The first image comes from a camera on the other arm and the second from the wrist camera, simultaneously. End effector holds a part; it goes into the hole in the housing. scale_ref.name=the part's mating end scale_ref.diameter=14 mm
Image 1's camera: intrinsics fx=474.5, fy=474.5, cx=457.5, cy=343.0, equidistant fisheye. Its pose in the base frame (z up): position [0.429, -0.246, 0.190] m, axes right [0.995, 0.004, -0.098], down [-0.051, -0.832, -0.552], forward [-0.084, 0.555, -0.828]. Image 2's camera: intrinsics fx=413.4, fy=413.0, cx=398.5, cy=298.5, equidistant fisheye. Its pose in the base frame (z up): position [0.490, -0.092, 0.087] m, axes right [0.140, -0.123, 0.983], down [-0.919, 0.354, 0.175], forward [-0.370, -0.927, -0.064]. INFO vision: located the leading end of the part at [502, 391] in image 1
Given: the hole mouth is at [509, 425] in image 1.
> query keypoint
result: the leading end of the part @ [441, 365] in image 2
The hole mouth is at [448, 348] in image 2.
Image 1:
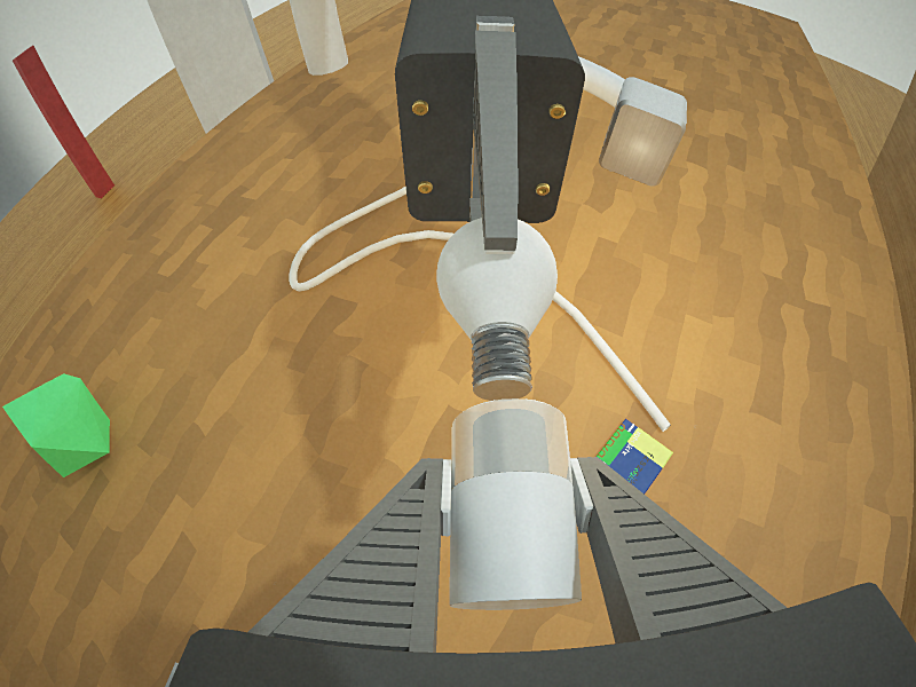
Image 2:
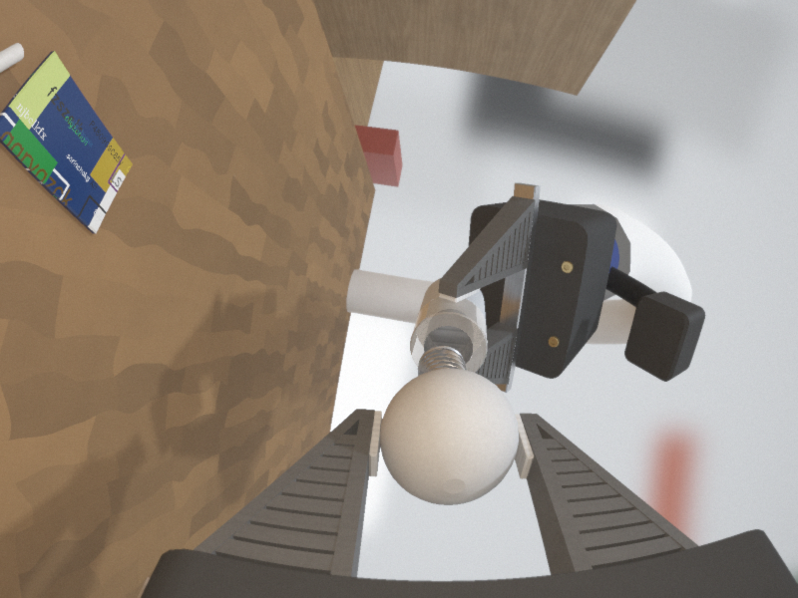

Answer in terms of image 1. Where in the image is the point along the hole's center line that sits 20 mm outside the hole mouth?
[504, 349]
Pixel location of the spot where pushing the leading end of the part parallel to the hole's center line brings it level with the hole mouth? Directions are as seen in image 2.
[443, 350]
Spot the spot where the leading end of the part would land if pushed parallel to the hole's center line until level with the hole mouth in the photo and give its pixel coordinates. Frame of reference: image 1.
[504, 428]
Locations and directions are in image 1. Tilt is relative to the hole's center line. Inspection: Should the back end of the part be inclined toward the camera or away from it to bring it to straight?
The back end should be inclined 8° away from the camera.
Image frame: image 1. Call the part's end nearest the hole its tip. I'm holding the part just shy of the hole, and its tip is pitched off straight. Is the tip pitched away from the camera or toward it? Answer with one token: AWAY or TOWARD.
AWAY
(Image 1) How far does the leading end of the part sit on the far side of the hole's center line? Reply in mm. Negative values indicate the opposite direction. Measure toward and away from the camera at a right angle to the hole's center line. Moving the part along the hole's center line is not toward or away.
1.3
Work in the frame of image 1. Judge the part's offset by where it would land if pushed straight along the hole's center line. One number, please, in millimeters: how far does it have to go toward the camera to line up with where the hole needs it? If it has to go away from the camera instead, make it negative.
+1.3 mm
